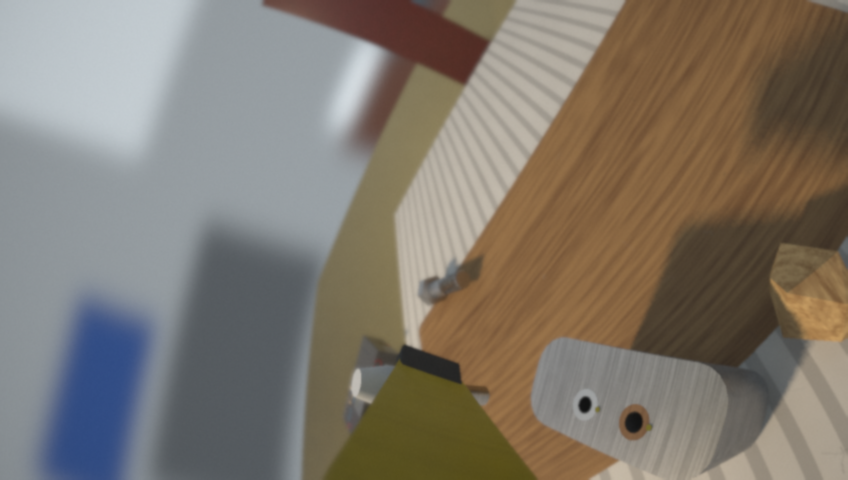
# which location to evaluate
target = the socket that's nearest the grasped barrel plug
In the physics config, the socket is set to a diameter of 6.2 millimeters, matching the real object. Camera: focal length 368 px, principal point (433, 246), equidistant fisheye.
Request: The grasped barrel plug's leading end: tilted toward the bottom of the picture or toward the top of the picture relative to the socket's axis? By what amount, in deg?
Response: Up, 2°
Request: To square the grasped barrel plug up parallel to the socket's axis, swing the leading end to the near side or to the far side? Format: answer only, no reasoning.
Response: Near side
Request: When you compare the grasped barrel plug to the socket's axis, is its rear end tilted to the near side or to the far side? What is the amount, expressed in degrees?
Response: Near side, 2°
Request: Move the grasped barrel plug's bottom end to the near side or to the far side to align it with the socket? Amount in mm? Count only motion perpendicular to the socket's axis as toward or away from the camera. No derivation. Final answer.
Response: Near side, 1.8 mm
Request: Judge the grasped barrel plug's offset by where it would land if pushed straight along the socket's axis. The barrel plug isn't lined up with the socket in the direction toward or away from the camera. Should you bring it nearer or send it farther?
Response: Nearer
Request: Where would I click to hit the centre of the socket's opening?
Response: (585, 404)
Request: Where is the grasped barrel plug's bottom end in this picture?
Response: (485, 395)
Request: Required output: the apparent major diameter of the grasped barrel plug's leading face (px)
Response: 14 px
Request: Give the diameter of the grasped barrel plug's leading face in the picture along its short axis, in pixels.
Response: 8 px
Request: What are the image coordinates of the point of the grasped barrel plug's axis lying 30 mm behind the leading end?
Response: (383, 386)
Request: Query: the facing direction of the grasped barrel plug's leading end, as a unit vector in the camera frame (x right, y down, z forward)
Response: [0.86, 0.27, 0.43]
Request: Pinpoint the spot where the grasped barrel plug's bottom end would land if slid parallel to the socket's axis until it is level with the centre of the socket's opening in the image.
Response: (581, 401)
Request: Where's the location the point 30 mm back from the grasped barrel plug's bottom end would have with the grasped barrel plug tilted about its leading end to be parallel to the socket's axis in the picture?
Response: (382, 382)
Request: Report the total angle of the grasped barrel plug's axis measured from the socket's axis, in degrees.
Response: 3°
